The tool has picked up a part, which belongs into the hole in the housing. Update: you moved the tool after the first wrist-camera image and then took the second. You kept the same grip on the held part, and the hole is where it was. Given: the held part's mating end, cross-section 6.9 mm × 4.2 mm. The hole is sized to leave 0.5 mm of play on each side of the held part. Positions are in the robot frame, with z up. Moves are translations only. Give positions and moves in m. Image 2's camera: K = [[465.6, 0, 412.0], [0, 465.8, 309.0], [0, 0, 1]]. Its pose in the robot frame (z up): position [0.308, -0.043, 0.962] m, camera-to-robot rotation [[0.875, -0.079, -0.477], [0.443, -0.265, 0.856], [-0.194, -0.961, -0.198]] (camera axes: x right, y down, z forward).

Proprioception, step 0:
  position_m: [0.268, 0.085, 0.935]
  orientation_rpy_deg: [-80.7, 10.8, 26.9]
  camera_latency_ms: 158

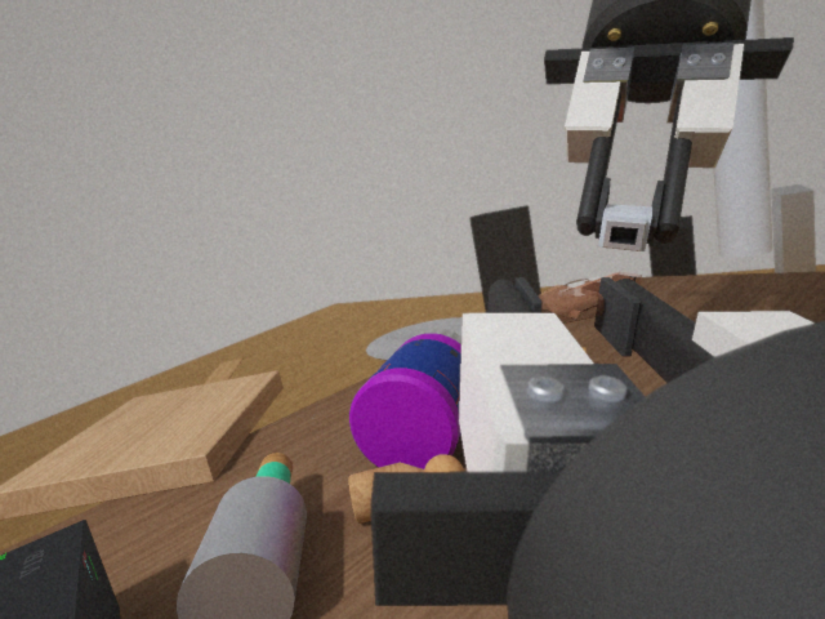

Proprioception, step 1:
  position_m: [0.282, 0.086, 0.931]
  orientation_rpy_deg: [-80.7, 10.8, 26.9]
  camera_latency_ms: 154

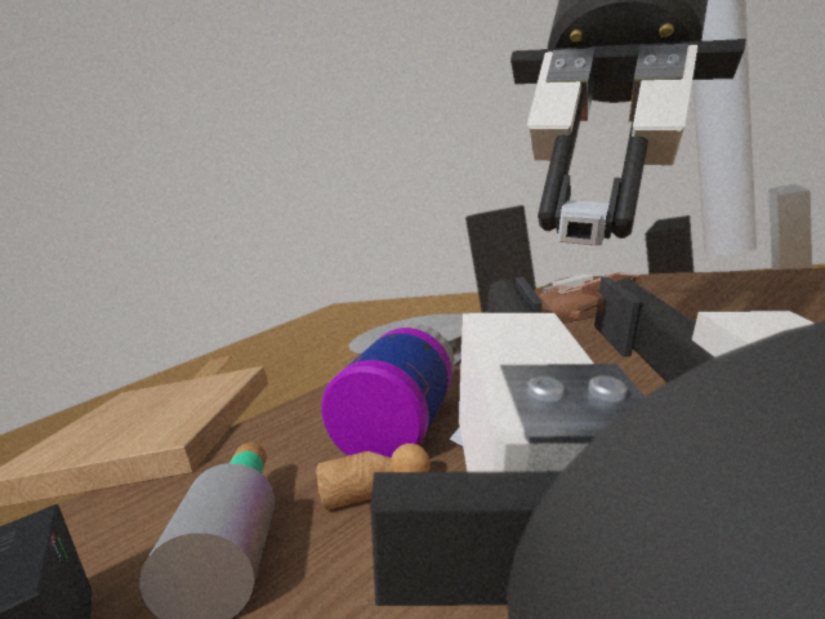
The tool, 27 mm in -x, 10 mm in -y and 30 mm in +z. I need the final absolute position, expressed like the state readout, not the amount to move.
[0.255, 0.076, 0.961]
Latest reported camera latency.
154 ms
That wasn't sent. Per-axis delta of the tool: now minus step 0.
[0.014, 0.001, -0.004]
